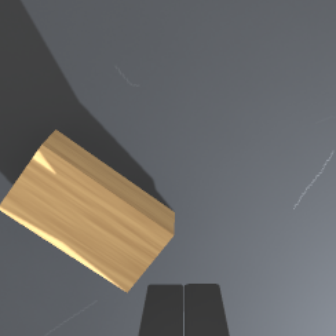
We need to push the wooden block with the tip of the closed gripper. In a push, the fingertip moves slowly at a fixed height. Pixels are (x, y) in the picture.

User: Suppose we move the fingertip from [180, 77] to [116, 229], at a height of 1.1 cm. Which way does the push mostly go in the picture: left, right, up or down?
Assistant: down

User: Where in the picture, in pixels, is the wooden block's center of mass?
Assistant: [91, 210]

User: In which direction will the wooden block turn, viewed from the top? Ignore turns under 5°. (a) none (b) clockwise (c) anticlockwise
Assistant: b
